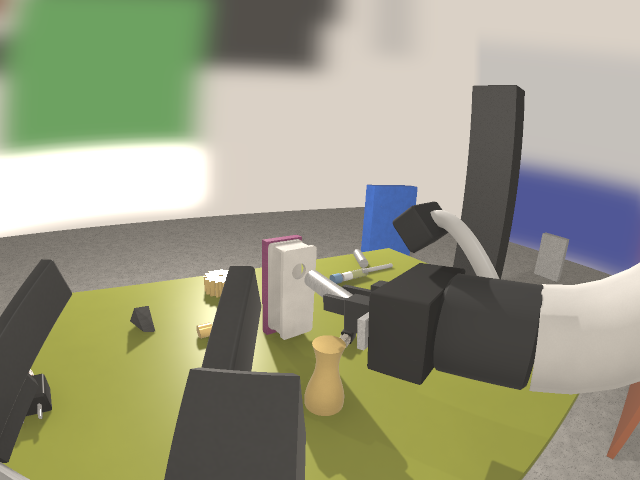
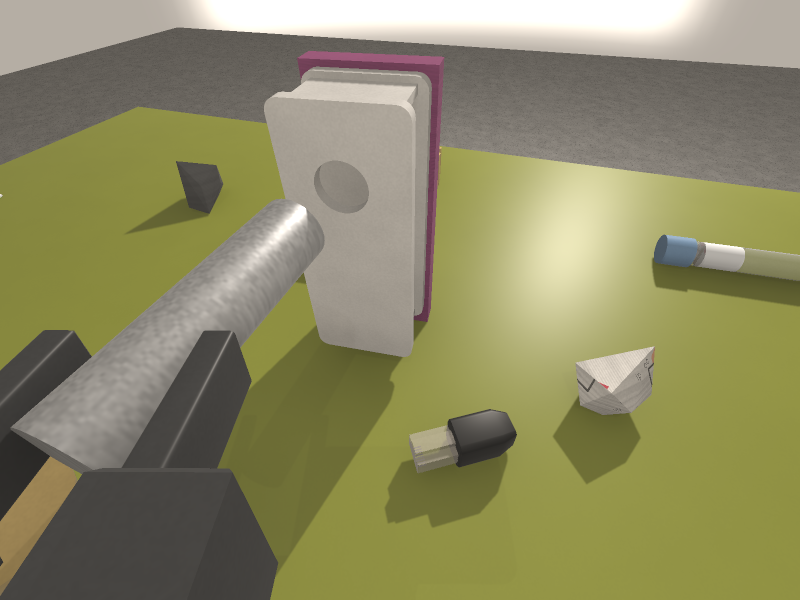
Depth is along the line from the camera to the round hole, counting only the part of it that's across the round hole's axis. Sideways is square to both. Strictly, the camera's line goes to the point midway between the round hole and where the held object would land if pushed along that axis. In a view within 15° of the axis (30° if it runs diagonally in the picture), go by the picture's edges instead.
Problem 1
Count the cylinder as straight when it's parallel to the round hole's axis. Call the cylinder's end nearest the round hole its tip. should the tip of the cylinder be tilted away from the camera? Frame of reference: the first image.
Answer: no
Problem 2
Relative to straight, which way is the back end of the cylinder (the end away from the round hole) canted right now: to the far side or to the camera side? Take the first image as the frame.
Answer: Camera side
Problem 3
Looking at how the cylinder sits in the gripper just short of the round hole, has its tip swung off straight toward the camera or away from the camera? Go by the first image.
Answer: Its tip has swung 6° away from the camera.
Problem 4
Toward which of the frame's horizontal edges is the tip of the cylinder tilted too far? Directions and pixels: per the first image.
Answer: Toward the top edge
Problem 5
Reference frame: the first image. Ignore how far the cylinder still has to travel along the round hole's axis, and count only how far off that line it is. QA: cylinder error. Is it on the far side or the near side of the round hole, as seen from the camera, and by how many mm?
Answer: Near side, 3.9 mm
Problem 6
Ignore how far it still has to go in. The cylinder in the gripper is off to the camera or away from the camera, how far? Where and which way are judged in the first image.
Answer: To the camera, 3.9 mm.
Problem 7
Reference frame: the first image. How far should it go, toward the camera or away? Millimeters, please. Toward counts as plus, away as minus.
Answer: -3.9 mm
